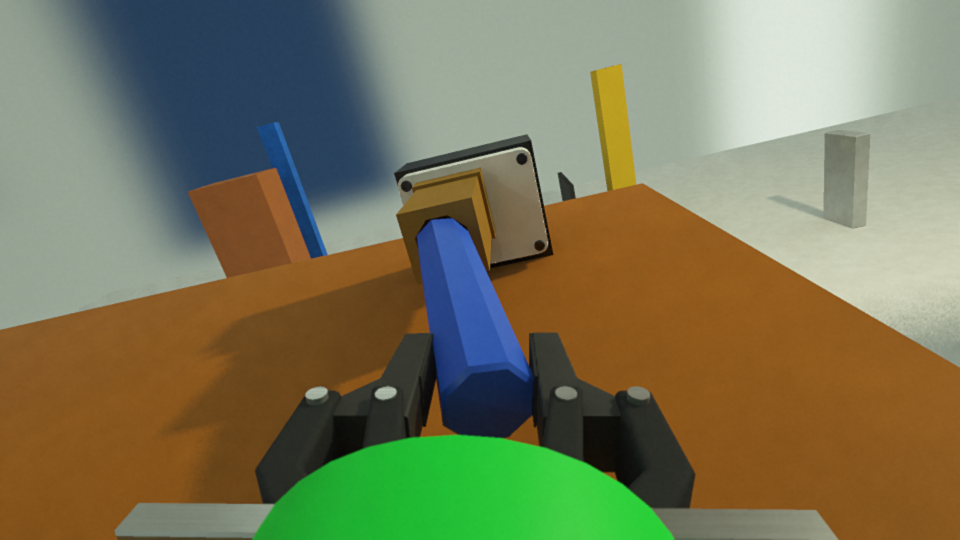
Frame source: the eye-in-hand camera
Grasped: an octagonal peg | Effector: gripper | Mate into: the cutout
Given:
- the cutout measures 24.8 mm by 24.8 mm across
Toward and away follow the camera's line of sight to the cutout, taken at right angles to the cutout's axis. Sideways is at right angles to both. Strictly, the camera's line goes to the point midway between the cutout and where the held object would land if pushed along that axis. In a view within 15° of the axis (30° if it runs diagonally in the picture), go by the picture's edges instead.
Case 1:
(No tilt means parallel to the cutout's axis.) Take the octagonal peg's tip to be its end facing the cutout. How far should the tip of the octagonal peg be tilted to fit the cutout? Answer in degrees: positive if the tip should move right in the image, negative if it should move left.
+12°

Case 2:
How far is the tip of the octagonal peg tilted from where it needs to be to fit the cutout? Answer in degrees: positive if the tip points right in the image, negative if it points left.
-12°

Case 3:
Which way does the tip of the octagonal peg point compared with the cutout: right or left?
Left

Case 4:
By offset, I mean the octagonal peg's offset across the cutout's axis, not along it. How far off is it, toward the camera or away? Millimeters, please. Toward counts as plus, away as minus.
+1 mm
